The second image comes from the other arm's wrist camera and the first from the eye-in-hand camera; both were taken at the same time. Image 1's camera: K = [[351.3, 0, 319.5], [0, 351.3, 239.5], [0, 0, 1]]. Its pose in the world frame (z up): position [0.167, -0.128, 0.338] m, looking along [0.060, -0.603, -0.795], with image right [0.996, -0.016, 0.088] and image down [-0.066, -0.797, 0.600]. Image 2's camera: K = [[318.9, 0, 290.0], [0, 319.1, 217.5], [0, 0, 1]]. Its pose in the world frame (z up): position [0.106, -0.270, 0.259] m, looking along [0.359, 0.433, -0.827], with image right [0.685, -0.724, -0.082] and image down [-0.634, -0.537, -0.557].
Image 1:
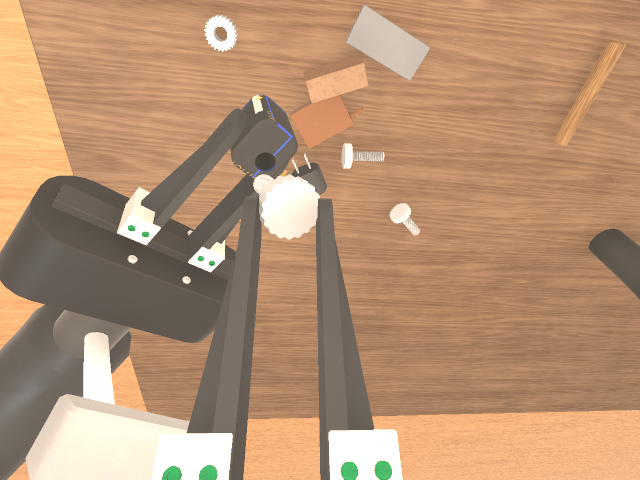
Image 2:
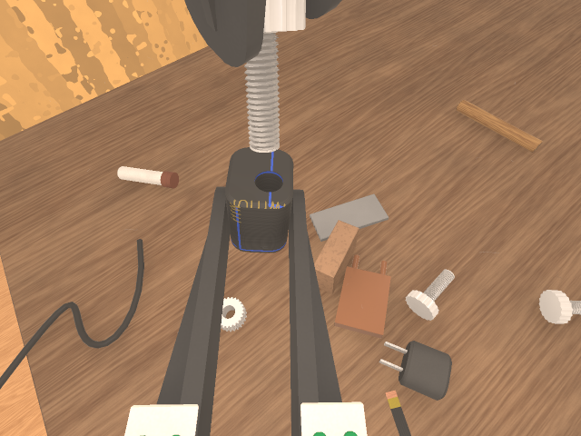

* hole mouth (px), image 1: (265, 162)
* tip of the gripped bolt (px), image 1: (263, 184)
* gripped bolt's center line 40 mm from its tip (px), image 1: (292, 209)
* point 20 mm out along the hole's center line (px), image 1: (270, 183)
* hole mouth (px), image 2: (269, 181)
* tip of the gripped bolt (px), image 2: (264, 147)
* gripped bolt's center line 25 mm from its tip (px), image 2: (261, 62)
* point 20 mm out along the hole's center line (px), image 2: (270, 139)
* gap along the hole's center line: 19.1 mm
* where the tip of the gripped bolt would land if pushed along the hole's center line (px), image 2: (263, 186)
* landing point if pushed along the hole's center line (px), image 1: (259, 163)

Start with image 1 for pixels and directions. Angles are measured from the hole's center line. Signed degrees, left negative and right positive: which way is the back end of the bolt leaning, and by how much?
+13°

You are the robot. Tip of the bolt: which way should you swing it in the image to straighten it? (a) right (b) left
a

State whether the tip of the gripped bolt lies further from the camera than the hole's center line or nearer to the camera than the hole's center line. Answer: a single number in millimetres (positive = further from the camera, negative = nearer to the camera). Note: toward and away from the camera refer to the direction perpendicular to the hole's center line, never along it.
0.3

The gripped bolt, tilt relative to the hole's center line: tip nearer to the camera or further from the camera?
further

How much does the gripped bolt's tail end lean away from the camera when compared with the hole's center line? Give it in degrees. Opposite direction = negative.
-16

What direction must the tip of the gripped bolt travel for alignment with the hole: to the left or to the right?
right

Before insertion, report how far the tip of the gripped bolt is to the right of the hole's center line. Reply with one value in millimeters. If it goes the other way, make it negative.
-3.3

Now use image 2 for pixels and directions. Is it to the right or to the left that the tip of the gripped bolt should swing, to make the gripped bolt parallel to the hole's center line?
left
